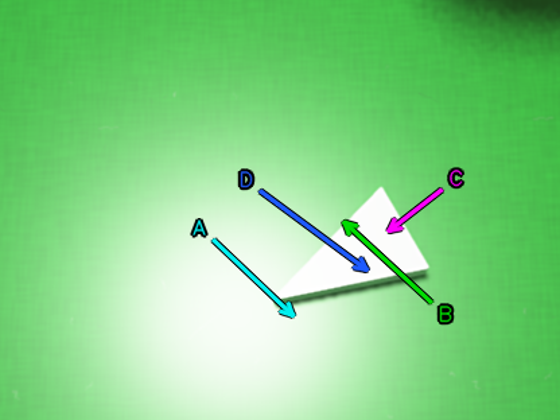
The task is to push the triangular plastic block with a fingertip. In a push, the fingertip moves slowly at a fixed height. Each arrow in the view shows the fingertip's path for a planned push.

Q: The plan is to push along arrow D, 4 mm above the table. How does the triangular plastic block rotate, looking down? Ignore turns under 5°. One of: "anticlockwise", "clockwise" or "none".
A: anticlockwise
